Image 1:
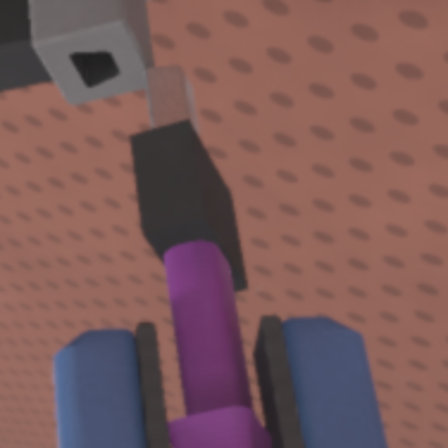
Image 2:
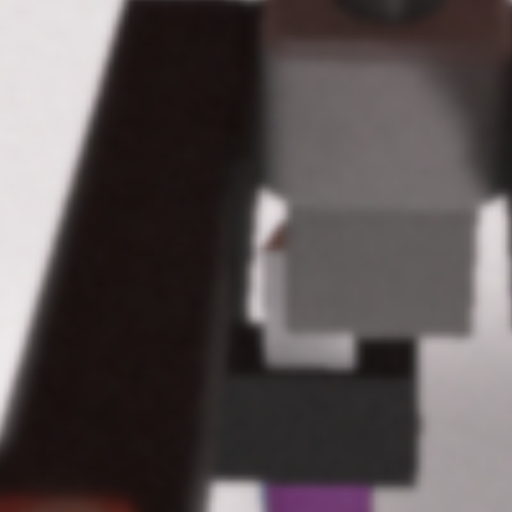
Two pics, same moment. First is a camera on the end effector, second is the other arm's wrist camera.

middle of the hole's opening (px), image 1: [96, 67]
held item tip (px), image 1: [169, 80]
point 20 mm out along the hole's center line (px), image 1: [115, 245]
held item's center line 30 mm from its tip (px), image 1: [210, 349]
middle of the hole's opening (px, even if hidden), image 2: [378, 293]
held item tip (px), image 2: [307, 235]
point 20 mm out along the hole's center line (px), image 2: [371, 508]
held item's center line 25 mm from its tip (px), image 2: [320, 493]
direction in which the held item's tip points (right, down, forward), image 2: [-0.02, -0.82, -0.58]
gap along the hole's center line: 0.2 mm
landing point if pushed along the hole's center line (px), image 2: [307, 232]
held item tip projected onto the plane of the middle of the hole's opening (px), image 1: [169, 78]
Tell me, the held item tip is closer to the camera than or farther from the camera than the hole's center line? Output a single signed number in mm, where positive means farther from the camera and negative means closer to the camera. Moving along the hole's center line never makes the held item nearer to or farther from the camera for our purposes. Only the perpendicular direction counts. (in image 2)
6.3
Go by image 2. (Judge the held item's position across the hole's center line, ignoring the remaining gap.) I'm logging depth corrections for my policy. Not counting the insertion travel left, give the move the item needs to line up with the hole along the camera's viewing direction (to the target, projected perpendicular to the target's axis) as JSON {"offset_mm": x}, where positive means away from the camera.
{"offset_mm": -6.3}
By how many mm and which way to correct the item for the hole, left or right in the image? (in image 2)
5.0 mm right
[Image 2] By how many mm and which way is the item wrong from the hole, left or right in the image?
5.0 mm left
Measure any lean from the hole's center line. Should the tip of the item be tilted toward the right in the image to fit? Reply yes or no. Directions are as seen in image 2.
yes
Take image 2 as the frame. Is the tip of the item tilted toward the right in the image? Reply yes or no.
no
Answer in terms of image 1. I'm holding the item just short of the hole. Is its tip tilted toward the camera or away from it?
Away from the camera.
